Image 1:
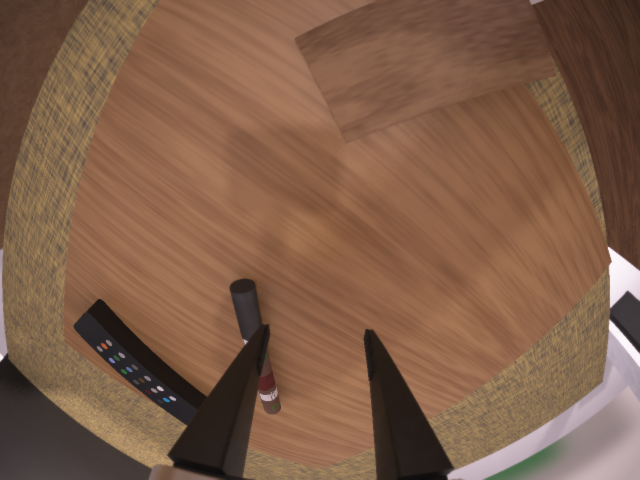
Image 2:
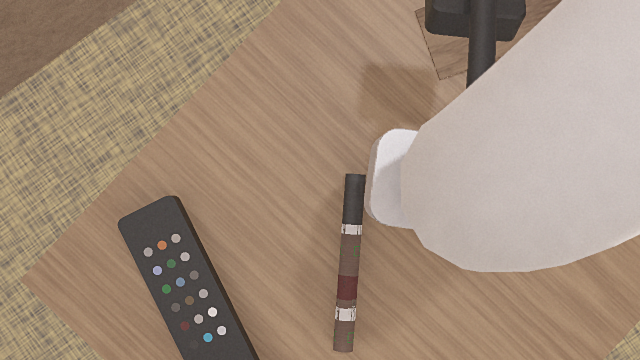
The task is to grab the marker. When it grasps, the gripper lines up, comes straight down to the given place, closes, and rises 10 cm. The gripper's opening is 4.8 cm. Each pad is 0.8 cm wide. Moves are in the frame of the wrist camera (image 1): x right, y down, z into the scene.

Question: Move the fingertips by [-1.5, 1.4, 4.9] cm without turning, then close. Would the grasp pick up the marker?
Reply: No

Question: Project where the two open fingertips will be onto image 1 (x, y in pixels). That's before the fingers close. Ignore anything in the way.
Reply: [261, 326] and [331, 331]

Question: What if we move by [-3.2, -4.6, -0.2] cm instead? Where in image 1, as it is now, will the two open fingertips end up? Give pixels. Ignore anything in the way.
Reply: [206, 239] and [300, 243]

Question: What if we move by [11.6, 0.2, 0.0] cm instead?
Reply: [480, 323] and [539, 317]
